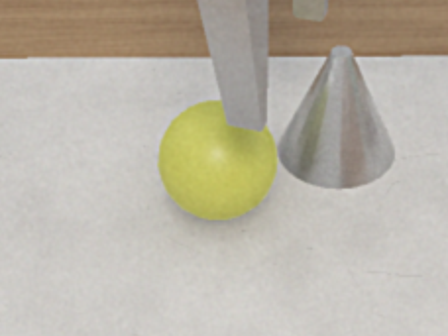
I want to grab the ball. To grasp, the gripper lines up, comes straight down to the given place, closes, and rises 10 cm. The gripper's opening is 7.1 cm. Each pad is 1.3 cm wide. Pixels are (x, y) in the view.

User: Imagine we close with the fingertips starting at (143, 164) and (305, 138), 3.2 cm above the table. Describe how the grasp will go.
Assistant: It's held firmly, and lifts cleanly.
